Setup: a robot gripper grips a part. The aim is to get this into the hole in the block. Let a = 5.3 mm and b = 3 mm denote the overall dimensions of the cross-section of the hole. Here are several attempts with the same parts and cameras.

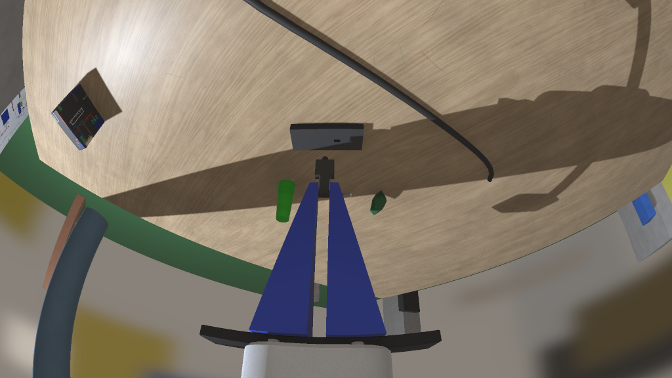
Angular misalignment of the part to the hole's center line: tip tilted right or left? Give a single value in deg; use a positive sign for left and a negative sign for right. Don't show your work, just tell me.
0
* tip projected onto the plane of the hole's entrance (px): (325, 141)

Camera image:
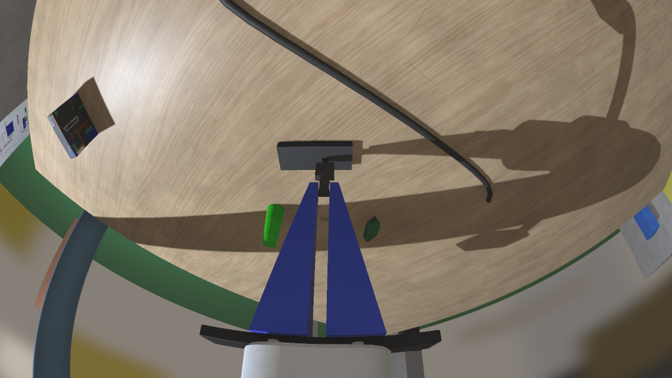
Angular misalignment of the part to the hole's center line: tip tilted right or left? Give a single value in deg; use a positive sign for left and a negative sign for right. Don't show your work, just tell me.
0
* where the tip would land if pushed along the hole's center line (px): (325, 159)

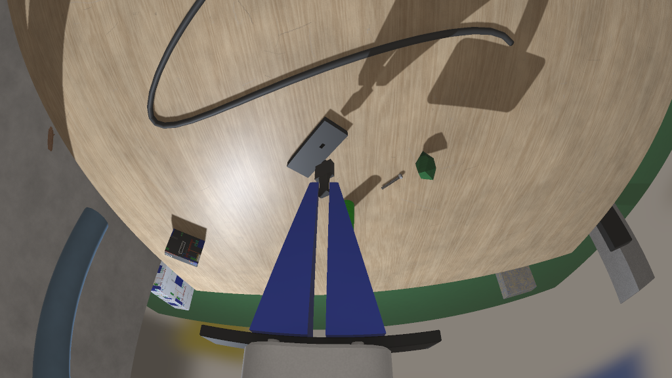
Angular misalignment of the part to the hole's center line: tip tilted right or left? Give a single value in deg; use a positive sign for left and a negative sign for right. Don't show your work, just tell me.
0
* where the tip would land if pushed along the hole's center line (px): (325, 146)

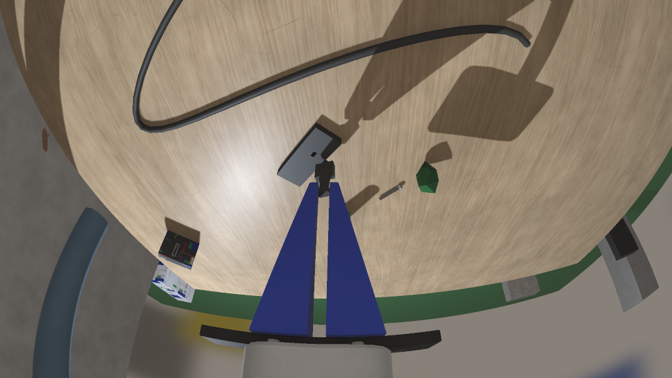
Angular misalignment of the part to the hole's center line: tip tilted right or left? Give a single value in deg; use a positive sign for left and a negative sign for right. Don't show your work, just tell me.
1
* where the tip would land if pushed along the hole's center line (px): (325, 160)

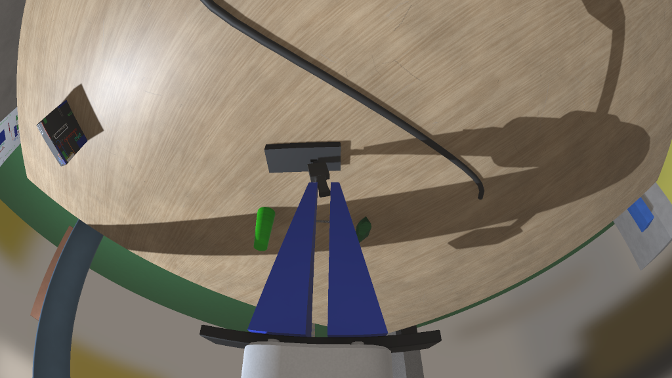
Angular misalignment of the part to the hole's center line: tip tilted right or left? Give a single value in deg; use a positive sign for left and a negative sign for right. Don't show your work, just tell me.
11
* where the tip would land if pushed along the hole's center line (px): (315, 160)

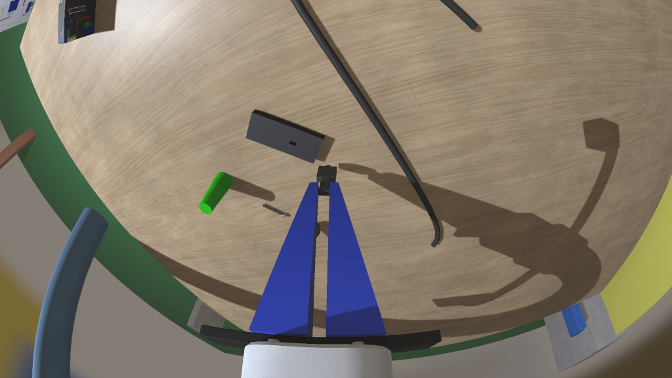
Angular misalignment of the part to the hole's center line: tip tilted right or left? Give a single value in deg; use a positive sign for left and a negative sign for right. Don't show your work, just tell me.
0
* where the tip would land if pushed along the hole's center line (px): (328, 165)

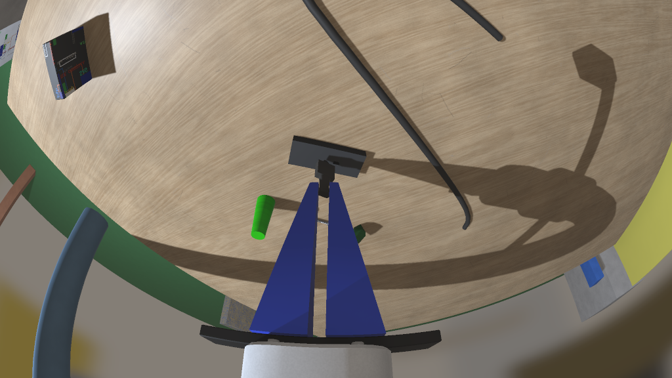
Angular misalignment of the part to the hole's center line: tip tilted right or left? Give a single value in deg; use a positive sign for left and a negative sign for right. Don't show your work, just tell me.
0
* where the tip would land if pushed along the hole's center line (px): (325, 159)

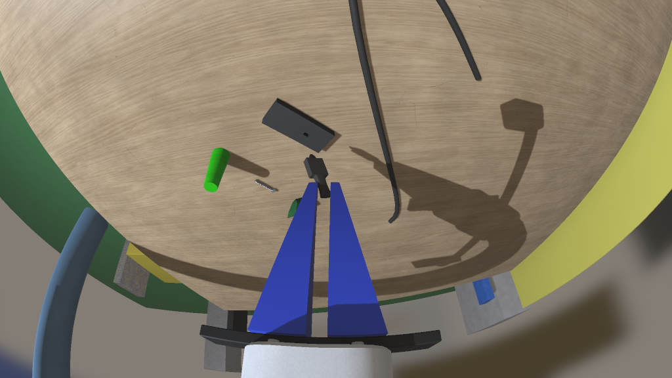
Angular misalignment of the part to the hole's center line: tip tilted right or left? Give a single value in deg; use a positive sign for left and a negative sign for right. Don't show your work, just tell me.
15
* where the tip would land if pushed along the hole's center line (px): (310, 132)
